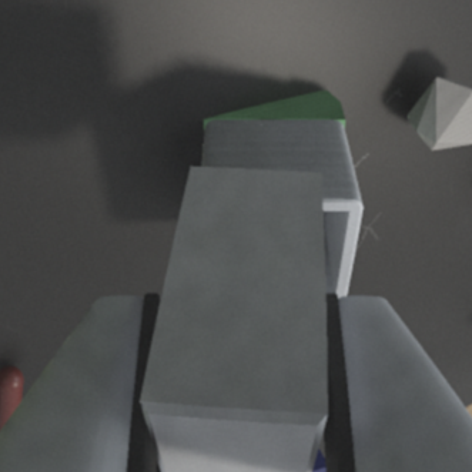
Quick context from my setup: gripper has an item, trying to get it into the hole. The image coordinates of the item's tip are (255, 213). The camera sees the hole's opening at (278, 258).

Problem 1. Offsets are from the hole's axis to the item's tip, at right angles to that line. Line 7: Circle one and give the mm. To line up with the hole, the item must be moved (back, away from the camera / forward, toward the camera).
Back, away from the camera, 17.0 mm

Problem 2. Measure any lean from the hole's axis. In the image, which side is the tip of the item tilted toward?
Right

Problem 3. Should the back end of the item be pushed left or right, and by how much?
Right, 4°

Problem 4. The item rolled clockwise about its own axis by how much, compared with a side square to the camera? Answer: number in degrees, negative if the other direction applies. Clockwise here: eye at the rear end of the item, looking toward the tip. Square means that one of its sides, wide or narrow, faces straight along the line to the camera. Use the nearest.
-3
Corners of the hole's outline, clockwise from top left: (211, 211), (349, 210), (335, 299), (217, 300)
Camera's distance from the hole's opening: 11.1 cm
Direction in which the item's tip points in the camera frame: [0.08, -0.75, 0.65]
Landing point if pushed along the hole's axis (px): (254, 191)
